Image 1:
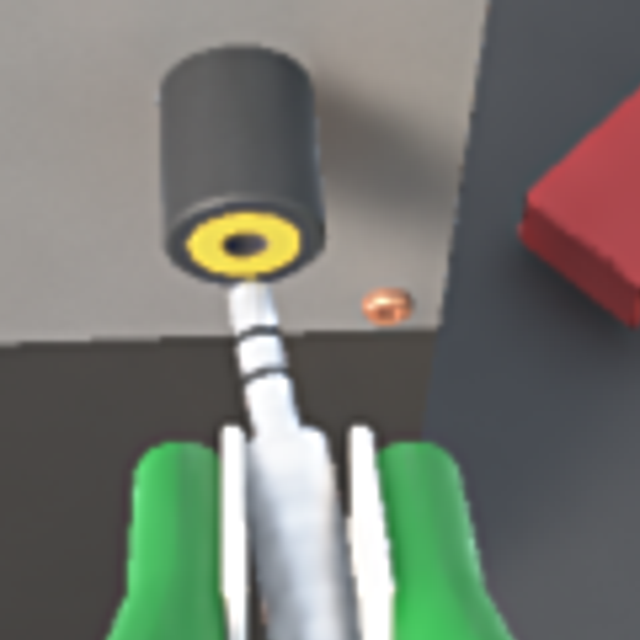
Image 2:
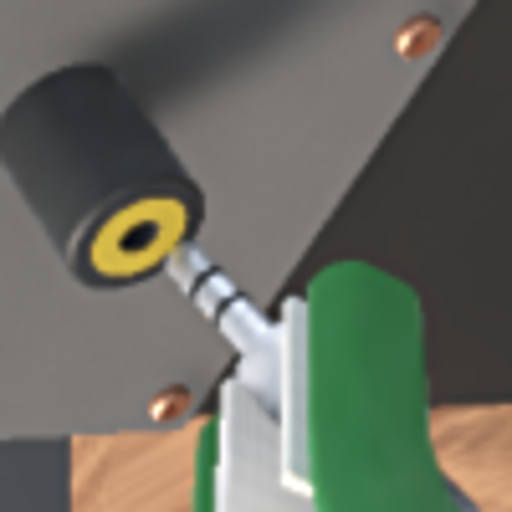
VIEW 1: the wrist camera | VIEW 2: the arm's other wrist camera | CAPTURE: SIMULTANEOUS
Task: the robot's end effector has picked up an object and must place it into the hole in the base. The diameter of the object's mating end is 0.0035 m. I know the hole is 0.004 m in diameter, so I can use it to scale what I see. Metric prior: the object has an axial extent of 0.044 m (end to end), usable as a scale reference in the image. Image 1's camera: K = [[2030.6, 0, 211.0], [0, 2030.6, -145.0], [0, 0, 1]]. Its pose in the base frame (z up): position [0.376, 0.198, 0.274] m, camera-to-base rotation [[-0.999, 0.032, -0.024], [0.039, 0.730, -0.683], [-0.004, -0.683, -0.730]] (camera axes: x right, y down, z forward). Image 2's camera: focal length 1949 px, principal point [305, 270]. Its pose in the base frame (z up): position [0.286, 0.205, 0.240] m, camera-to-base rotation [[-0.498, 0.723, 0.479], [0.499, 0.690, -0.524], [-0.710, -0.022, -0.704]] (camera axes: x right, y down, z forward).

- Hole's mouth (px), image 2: [139, 236]
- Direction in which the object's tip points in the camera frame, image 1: [-0.16, -0.74, 0.65]
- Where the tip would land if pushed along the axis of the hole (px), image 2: [167, 236]
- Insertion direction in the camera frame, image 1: [-0.04, -0.73, 0.68]
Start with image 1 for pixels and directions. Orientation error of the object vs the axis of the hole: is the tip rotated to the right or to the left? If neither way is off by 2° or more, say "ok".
Left
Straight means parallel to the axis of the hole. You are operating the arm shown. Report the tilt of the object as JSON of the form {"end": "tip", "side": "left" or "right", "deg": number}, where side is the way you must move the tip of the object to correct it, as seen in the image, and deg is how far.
{"end": "tip", "side": "right", "deg": 7}
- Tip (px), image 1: [248, 288]
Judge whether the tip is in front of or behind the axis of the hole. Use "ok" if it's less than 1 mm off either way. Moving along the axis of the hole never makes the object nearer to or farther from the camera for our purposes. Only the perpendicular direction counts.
Behind
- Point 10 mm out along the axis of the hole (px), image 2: [194, 320]
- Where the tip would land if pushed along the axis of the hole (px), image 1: [246, 265]
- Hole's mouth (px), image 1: [244, 244]
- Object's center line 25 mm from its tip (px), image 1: [309, 593]
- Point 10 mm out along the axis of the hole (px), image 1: [251, 357]
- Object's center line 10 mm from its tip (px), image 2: [246, 325]
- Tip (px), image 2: [179, 253]
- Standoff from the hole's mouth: 2.2 mm
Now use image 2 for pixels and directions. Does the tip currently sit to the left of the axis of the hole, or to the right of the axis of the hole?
Right
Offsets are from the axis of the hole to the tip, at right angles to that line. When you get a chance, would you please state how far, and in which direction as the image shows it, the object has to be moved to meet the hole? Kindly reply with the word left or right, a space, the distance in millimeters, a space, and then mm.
left 2.0 mm
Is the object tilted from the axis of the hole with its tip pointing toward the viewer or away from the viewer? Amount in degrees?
Away, 3°
